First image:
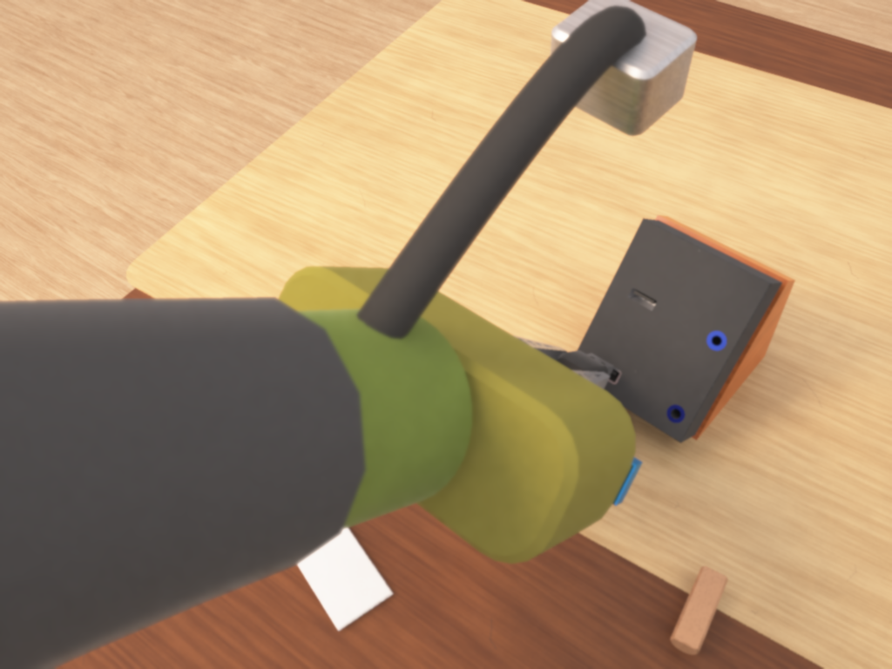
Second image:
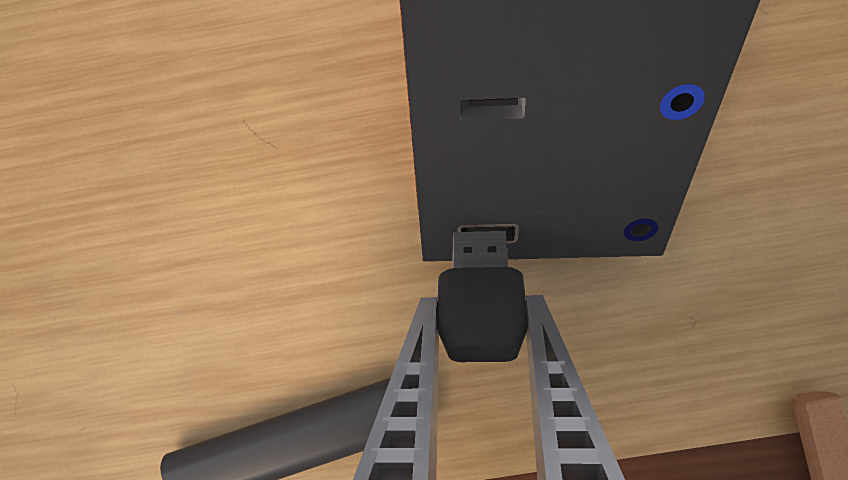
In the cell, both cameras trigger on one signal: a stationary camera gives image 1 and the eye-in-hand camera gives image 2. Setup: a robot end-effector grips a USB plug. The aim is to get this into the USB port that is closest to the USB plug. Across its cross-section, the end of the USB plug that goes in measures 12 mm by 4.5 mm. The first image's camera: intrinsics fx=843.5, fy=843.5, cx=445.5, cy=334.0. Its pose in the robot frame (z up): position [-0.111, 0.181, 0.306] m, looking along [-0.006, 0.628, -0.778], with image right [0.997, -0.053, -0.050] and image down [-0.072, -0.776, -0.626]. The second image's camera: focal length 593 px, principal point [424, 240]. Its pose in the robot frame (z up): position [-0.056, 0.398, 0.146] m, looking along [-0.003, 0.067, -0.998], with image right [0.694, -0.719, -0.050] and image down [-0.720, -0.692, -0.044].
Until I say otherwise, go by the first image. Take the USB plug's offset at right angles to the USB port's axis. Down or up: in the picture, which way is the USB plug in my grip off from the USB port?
up

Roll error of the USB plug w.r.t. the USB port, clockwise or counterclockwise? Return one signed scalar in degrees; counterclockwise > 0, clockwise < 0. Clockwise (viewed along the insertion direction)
+2

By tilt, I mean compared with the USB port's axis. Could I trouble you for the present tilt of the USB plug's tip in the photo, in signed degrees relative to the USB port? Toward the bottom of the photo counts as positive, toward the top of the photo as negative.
+2°

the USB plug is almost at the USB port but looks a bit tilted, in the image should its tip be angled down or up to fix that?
its tip should be angled up.
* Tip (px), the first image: [600, 364]
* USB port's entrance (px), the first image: [605, 370]
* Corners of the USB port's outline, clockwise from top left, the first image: [596, 358], [620, 372], [614, 382], [590, 368]
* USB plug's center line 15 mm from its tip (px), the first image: [586, 366]
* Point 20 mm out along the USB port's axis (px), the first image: [586, 375]
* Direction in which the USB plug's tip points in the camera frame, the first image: [0.56, -0.05, 0.83]
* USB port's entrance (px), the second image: [487, 234]
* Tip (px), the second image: [479, 237]
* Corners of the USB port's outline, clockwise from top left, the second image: [460, 227], [515, 225], [514, 240], [460, 242]
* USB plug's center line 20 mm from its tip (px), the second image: [481, 308]
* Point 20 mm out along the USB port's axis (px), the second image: [493, 303]
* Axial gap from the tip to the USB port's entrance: 0.0031 m
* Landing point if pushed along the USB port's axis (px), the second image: [478, 227]
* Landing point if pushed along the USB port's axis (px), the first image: [603, 363]

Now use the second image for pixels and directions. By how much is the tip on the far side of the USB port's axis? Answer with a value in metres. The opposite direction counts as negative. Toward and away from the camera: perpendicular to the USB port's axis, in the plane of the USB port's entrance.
-0.0025

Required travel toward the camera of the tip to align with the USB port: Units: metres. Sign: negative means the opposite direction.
-0.0025
